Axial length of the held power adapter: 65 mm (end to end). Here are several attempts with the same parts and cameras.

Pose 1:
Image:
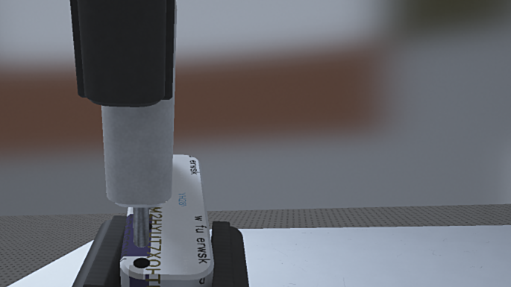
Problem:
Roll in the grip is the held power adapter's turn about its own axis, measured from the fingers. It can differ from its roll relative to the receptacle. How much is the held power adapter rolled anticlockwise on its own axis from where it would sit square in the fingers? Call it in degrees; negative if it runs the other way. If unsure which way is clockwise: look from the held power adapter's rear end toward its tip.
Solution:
0

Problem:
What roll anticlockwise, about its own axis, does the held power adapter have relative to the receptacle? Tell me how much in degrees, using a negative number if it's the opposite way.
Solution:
0

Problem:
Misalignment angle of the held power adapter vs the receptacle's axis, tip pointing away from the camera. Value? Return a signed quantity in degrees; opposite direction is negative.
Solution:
0

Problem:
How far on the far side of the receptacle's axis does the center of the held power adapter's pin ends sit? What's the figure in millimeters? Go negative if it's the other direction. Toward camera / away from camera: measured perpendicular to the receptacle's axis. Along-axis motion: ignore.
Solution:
0.0

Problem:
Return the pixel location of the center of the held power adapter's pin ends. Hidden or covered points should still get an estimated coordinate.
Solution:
(143,225)

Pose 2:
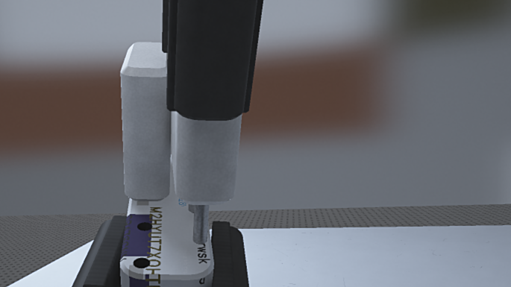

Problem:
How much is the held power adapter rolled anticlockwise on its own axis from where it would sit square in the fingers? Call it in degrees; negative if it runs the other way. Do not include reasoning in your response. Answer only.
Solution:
0

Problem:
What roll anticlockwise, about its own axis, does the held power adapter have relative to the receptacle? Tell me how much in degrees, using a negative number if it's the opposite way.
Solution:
2

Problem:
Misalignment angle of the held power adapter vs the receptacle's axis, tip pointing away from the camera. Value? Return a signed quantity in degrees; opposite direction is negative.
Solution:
-3

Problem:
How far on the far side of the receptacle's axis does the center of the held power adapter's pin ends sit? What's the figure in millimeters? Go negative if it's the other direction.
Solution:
7.9

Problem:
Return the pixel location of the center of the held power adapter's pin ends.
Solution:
(197,225)

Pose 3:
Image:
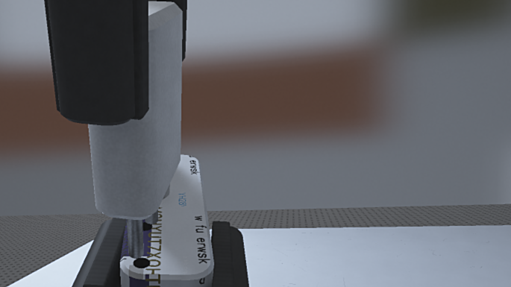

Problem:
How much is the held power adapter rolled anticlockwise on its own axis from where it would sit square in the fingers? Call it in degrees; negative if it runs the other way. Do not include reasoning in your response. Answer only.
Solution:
-1

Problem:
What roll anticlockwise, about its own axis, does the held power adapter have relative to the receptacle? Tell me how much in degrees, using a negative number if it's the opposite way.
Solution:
-12

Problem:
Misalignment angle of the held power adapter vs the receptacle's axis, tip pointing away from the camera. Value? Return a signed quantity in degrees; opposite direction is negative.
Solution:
-2

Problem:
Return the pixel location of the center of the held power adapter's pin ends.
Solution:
(144,237)

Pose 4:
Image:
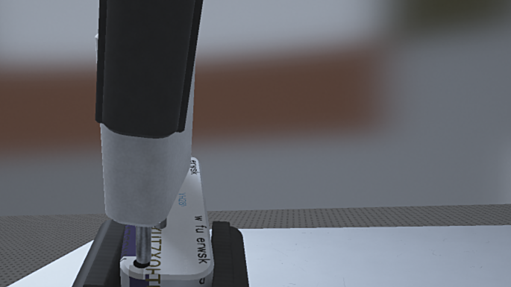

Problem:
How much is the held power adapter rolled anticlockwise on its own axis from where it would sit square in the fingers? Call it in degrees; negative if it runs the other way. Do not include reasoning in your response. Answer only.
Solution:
-13

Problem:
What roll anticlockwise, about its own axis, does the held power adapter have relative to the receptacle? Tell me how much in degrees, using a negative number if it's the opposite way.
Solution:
-13

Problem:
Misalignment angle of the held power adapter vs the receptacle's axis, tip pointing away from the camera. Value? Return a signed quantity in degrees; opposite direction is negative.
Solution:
-1

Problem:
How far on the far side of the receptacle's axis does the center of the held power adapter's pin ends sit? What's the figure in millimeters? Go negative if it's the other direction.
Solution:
0.0

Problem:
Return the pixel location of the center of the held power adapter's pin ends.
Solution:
(152,242)
